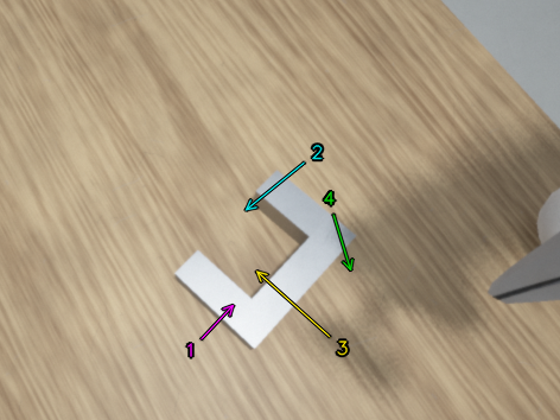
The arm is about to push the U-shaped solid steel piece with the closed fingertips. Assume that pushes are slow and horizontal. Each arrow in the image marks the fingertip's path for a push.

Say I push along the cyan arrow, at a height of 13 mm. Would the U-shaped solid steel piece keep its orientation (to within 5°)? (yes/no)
no
